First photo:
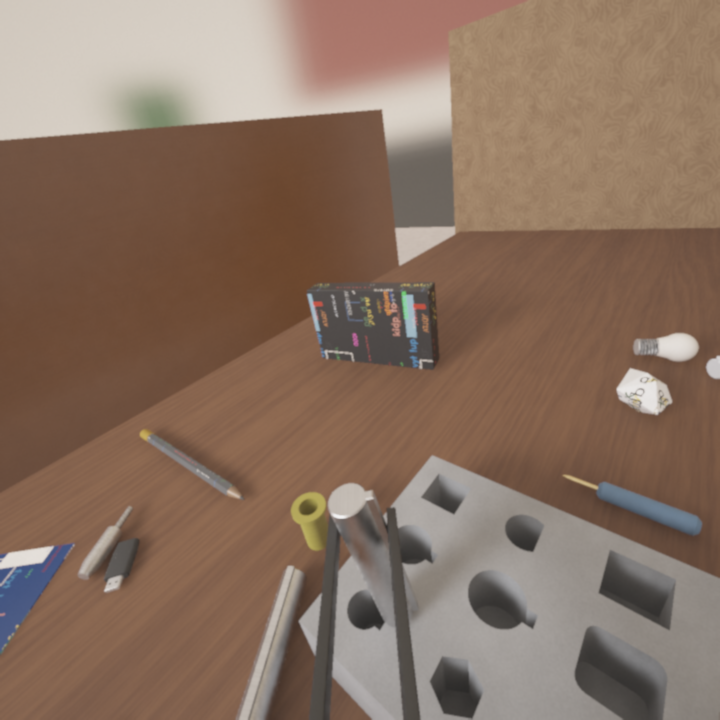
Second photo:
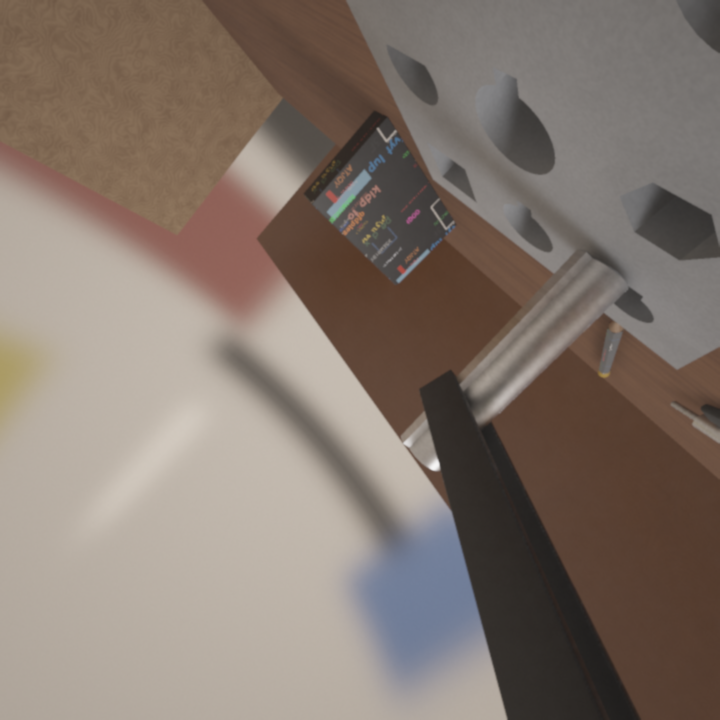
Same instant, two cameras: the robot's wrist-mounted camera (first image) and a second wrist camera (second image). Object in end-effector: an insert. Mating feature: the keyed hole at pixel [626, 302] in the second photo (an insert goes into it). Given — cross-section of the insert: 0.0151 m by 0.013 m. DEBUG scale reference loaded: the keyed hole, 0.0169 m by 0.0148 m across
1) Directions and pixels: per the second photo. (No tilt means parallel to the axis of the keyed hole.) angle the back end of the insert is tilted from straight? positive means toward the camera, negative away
-6°
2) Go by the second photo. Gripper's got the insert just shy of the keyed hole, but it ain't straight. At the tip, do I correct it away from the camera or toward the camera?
Away
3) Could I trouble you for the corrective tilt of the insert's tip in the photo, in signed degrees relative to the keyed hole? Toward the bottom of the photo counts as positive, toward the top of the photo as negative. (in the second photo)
+5°
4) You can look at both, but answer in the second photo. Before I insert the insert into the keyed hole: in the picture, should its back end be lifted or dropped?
Lifted
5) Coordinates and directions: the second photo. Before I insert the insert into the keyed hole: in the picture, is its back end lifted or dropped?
Dropped
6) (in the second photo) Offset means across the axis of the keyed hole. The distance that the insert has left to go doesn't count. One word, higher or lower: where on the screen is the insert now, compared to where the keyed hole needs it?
higher
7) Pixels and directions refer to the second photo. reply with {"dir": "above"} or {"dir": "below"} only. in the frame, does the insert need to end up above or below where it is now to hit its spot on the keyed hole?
{"dir": "below"}
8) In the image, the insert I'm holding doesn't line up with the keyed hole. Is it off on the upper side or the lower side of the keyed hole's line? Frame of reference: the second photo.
upper
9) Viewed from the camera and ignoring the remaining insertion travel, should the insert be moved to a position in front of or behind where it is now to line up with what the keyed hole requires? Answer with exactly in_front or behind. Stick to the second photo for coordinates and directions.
behind
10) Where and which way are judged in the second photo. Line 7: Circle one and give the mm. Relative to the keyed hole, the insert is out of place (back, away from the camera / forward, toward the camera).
Forward, toward the camera, 9.7 mm
